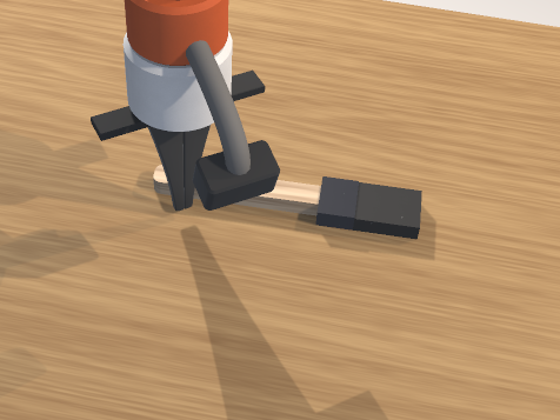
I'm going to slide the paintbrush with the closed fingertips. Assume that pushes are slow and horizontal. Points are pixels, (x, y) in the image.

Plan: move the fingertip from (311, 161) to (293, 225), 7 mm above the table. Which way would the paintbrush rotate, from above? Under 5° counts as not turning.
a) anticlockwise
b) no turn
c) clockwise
a
